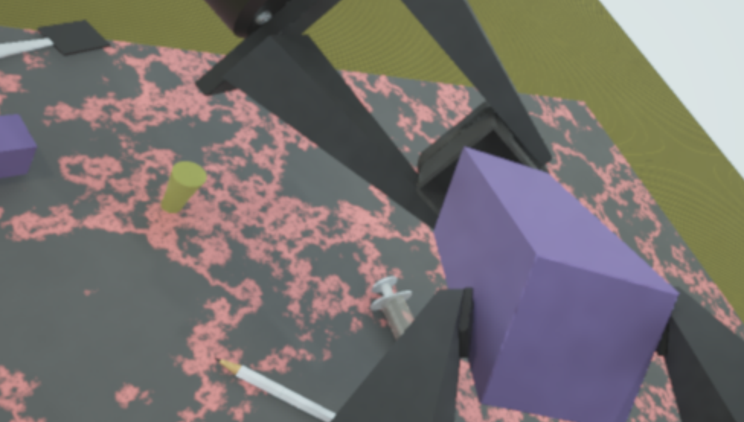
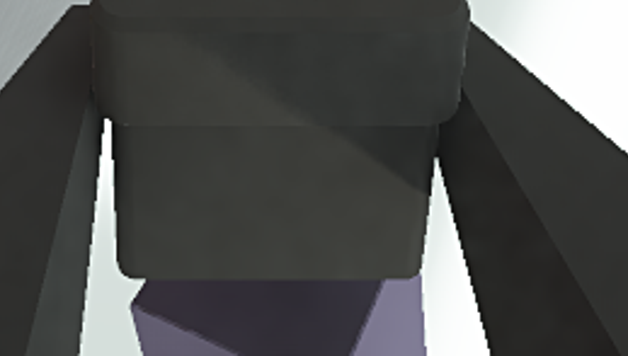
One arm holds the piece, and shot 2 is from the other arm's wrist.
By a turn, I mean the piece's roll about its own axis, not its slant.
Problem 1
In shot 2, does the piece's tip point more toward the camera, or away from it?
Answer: toward
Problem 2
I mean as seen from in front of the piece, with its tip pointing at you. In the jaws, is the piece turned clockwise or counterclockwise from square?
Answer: counterclockwise
